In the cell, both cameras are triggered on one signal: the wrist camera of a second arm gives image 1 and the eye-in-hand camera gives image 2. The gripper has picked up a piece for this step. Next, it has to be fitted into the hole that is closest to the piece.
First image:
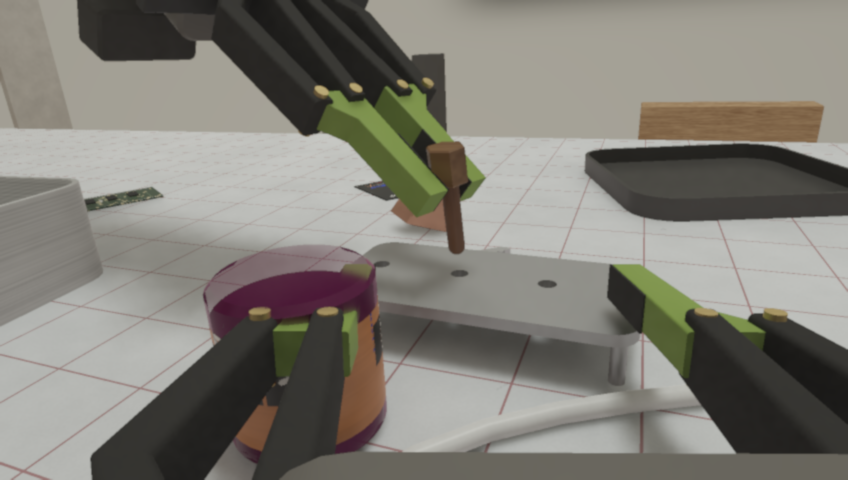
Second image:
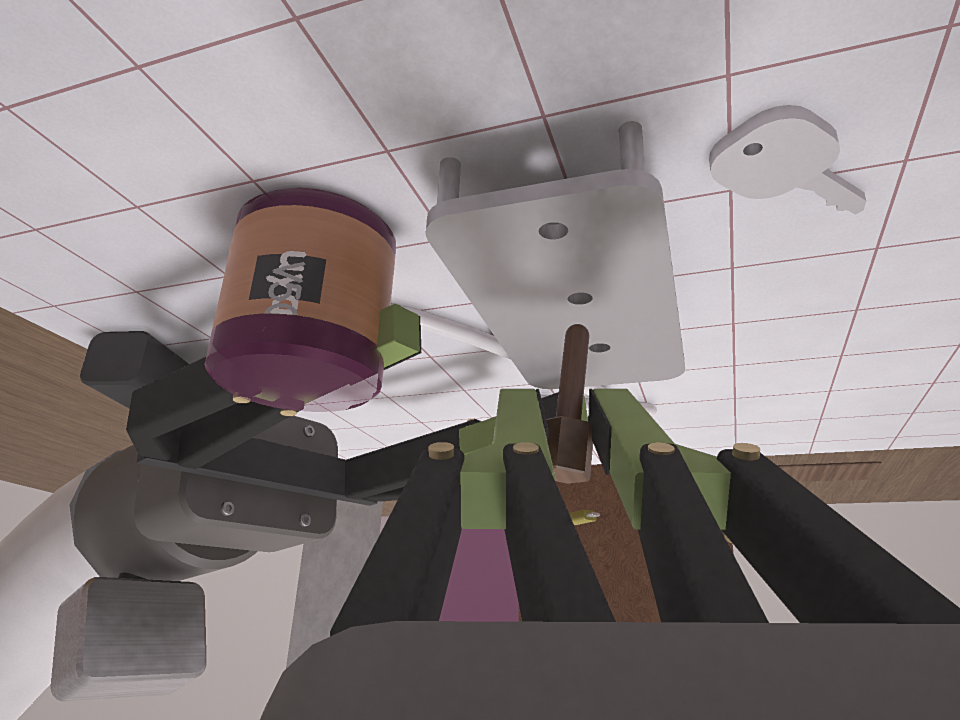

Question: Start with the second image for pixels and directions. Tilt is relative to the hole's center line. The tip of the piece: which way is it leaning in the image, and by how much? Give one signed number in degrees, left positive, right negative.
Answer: -6.5°

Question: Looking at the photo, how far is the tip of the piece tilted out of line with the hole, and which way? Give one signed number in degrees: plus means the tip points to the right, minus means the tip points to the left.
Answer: 6.5°

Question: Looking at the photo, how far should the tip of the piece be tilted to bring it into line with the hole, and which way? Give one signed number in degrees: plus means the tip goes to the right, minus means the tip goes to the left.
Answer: -6.5°

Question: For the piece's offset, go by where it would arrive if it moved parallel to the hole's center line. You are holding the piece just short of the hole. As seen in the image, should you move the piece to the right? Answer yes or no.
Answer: Yes

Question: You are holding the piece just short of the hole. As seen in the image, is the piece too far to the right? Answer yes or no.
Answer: No
